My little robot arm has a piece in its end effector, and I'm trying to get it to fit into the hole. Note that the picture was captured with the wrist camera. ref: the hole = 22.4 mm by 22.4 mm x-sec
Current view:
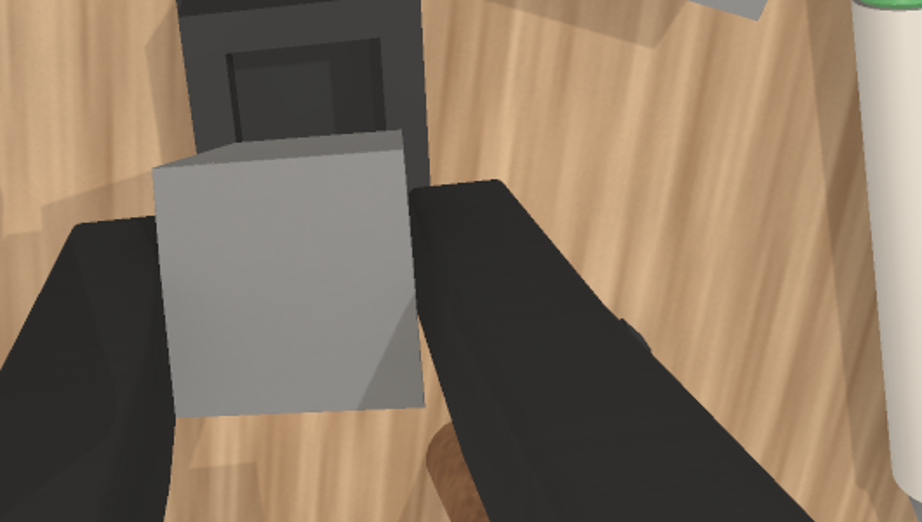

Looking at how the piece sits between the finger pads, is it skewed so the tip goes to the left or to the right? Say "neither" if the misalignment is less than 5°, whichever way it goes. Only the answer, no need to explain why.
right
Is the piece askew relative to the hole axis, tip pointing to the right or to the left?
right
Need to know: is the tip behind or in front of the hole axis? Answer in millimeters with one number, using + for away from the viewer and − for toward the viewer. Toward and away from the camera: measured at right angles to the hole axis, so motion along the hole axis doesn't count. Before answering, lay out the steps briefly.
Tip at [324, 219], hole at [309, 117]
Gap along the axis ≈ 22.6 mm
Pushed straight in, it lands at [314, 151]
Its miss has a component of 34.0 px away from the viewer
Scale that way ≈ 6.23 px/mm
Offset = 34.0 / 6.23 = 5.5 mm
So: +5.5
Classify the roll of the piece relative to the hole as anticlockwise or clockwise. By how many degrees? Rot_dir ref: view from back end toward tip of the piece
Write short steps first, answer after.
Across its tip, its midline runs from [242, 225] to [408, 213]
Matched to the hole, that would run from [242, 225] to [408, 213]
So it's rolled about 0°
So: 0°
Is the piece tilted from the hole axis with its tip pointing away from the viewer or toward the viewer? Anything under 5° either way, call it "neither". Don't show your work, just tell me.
away
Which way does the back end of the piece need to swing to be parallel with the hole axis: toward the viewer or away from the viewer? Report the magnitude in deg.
20° away
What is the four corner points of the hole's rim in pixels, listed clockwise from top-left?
[225, 53], [380, 37], [389, 179], [242, 194]
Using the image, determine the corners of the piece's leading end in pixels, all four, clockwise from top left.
[235, 142], [401, 129], [415, 298], [249, 307]
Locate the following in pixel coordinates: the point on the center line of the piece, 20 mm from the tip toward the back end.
[311, 242]
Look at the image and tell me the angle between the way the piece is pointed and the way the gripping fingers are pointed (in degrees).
21
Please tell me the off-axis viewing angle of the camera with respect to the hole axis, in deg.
21
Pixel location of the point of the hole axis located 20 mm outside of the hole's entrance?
[317, 172]
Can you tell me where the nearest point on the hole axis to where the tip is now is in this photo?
[319, 181]
